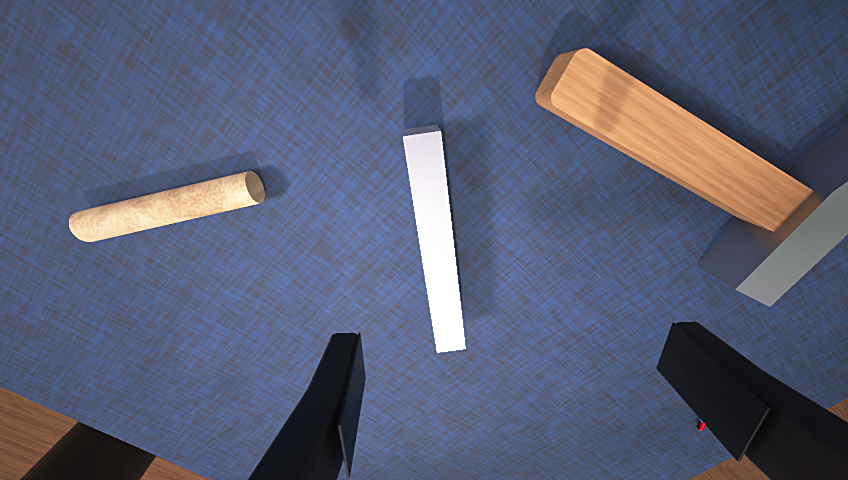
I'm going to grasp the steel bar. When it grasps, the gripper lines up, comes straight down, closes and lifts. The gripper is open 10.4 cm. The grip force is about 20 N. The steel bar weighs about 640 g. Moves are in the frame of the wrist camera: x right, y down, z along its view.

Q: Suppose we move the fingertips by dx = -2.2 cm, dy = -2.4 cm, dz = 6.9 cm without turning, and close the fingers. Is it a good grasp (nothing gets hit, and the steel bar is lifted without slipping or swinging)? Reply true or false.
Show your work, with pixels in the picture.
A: Open fingertips: [346, 268] and [535, 263]
Their height above the table: 3.9 cm
Way in: clear.
Between the pads: nothing. They close 0.7 cm short of it.
Answer: false

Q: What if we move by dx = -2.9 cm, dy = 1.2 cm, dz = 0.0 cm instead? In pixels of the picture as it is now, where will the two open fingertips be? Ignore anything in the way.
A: [276, 390] and [579, 380]

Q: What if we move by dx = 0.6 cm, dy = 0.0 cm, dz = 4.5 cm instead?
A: [393, 323] and [609, 316]

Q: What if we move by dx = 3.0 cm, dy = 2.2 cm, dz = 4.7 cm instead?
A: [443, 368] and [655, 361]

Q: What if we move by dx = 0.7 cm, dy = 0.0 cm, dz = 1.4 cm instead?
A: [389, 343] and [657, 334]

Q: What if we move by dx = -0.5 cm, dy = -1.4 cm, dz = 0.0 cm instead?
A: [348, 315] and [649, 306]

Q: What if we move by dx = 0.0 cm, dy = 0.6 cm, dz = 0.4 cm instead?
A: [365, 370] and [656, 360]

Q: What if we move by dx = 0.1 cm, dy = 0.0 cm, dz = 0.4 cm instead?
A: [369, 352] and [658, 342]
